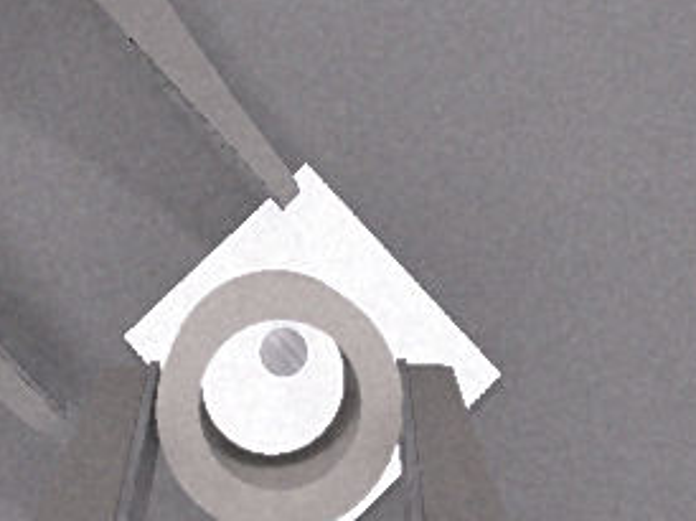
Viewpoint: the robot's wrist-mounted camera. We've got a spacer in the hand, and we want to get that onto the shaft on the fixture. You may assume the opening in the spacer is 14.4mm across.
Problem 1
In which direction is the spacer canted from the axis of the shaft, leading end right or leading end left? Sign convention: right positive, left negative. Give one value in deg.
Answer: -4
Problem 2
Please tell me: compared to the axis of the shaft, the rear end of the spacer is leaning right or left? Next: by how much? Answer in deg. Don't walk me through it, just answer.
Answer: 4° right
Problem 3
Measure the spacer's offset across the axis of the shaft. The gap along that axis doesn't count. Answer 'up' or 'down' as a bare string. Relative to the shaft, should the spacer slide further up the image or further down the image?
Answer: down
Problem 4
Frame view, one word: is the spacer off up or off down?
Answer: up
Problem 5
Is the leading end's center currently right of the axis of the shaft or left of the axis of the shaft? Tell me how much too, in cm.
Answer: 0.0 cm
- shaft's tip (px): [283, 352]
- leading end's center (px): [272, 378]
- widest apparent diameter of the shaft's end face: 51 px
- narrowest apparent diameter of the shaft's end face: 48 px
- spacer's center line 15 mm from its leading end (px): [278, 397]
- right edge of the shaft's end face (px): [308, 352]
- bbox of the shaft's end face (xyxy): [259, 327, 307, 377]
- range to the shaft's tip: 20.1 cm
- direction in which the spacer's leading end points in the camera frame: [-0.06, 0.20, 0.98]
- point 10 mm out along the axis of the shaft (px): [281, 361]
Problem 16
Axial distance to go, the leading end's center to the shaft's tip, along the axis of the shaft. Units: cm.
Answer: Hard to tell when looking along the axis: about 3.3 to 5.4 cm. A look from the side would settle it.
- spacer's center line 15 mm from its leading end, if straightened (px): [267, 401]
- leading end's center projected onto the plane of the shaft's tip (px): [284, 334]
